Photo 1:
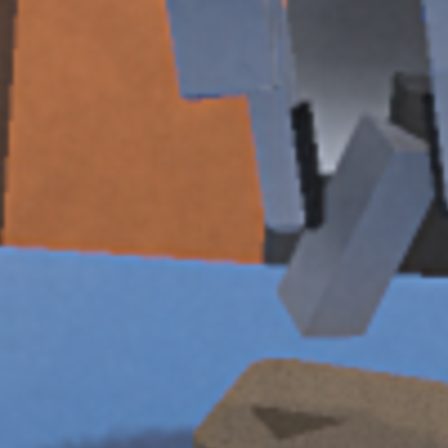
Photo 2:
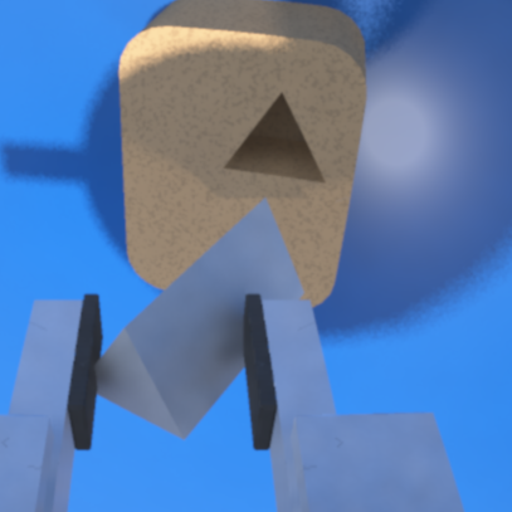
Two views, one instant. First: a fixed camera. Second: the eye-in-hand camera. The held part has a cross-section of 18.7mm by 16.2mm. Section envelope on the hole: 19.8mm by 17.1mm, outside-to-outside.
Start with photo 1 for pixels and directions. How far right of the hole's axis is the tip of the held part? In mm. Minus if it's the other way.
2.1

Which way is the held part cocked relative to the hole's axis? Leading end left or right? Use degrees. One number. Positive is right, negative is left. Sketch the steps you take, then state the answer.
Leading end at (313, 321)
30 mm back along its center line: (383, 181)
If it were straight, that would be at (330, 164)
The difference has a component of 54.0 px right
At about 5.51 px/mm, that's 54.0 / 5.51 = 9.8 mm
Its back end leans asin(9.8 / 30) = 19° that way, so its leading end points left
Answer: -19

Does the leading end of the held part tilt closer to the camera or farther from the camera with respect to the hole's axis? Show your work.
If it were straight, the held part would be seen about 74° from end-on
It's seen about 71° from end-on
Its back end leans 74 - 71 = 3° closer to the camera, so its leading end points farther from the camera
Answer: farther

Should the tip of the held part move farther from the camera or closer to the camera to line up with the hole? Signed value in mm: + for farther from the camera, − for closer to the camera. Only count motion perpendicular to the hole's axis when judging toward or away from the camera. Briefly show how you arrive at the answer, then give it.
Photo 1: leading end at (313, 321), hole at (291, 421)
Photo 2: leading end at (260, 250), hole at (276, 148)
Let g be the gap along the axis, d the offset away from photo 1's camera, and s the offset to the right in photo 1
s ≈ 2.1 mm
In photo 1 it looks 18.8 mm out along the axis: 0.95 g + 0.33 d = 18.8
In photo 2 it looks 17.9 mm out along the axis: 0.44 g + 0.85 d + 0.28 s = 17.9
Solving: g = 15.5 mm, d = 12.3 mm
Answer: -12.3
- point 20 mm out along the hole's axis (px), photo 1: (302, 316)
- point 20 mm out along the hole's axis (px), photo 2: (262, 202)
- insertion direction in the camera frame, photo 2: [0.24, -0.65, 0.72]
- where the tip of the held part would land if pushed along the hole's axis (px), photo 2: (271, 205)
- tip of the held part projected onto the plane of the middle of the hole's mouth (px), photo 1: (305, 401)
